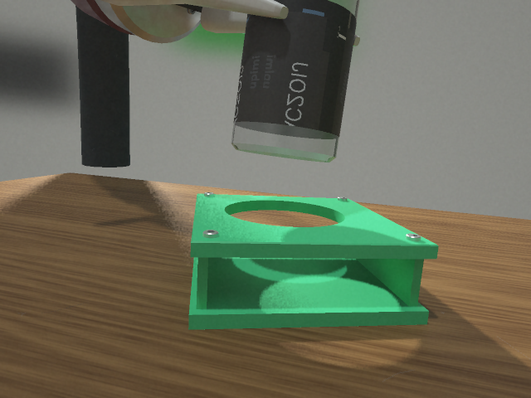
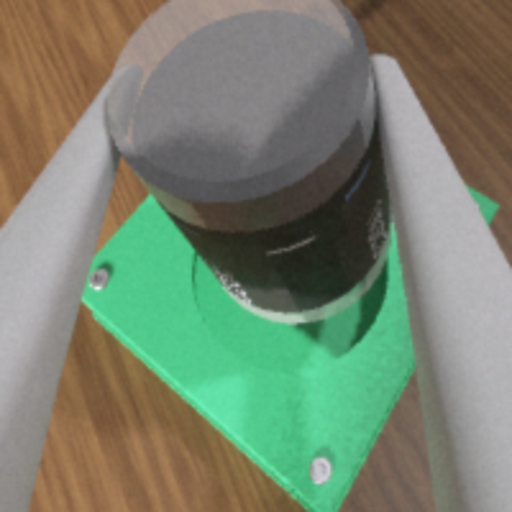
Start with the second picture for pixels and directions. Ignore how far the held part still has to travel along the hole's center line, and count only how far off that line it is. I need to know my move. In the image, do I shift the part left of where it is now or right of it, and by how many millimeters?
Left of it, 3 mm
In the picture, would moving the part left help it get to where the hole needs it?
Yes
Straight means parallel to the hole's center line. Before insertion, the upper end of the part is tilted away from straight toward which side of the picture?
Left
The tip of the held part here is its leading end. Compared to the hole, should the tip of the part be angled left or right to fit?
Left.
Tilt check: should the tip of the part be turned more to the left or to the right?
left
